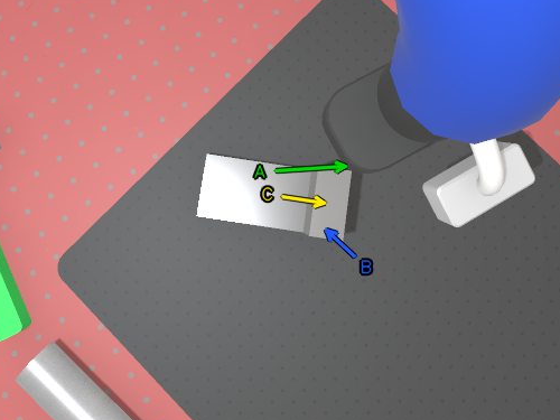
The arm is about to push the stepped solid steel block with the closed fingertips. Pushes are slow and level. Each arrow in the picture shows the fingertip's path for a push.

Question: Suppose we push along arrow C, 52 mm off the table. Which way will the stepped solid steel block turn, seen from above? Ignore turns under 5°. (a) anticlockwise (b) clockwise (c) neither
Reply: c

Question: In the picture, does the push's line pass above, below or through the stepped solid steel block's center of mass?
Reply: Through it

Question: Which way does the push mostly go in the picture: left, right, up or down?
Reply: right

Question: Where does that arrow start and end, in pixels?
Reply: From (282, 196) to (324, 203)
